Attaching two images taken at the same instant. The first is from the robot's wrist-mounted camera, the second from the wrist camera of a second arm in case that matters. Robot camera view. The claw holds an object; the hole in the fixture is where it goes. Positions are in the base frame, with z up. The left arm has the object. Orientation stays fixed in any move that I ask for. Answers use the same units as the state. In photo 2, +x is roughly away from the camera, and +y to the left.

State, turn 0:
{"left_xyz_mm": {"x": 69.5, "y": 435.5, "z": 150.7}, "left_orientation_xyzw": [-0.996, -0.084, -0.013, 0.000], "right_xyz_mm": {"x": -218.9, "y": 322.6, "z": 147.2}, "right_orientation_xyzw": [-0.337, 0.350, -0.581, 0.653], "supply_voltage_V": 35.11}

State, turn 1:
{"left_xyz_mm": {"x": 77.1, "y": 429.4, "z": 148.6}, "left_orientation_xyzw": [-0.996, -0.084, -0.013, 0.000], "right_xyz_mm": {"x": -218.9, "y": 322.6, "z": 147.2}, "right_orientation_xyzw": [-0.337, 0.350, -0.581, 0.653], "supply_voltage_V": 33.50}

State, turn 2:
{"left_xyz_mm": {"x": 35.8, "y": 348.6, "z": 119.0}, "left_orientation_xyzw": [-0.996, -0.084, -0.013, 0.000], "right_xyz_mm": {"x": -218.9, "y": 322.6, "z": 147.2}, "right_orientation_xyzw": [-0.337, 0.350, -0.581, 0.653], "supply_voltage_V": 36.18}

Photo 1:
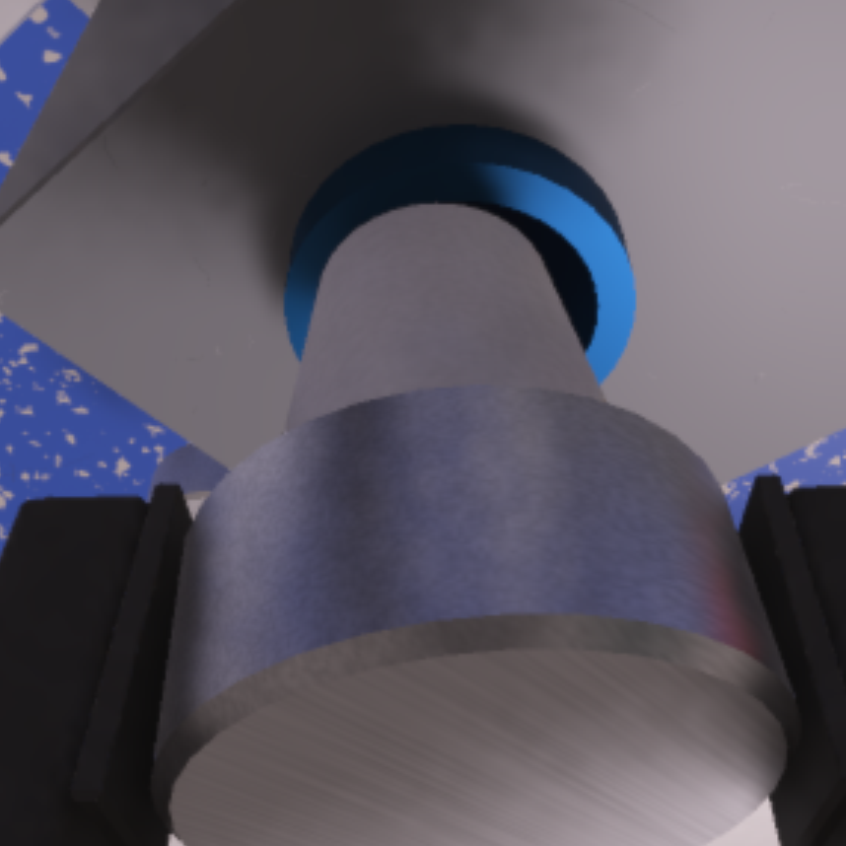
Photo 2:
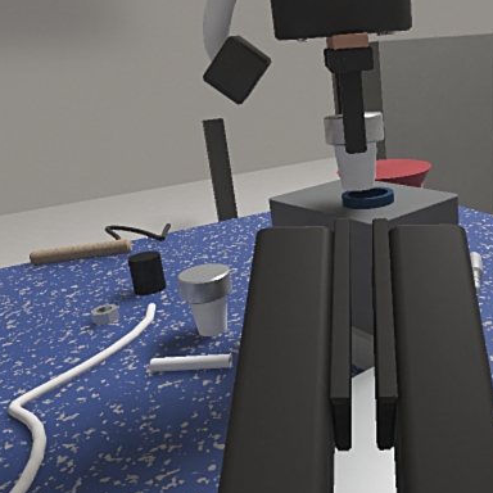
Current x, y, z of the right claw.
{"x": -218.9, "y": 322.6, "z": 147.2}
